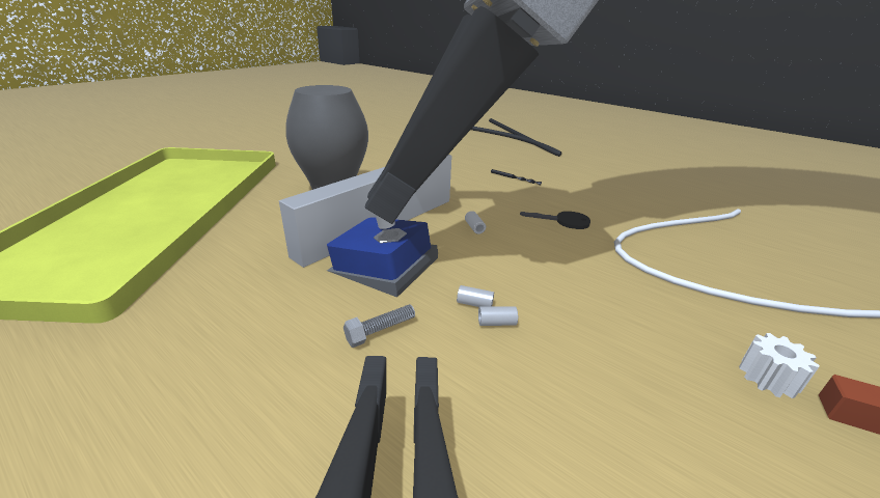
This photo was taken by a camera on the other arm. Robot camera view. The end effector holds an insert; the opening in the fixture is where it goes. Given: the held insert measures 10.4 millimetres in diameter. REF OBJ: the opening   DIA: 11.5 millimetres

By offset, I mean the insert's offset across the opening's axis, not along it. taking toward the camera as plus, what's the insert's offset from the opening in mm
+4.4 mm
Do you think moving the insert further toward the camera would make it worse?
Yes
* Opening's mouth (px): (389, 234)
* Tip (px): (386, 225)
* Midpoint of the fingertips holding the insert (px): (379, 208)
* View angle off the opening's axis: 67 degrees
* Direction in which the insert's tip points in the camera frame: [0.18, 0.89, 0.43]
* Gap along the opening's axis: 8.4 mm
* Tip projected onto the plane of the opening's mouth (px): (389, 237)
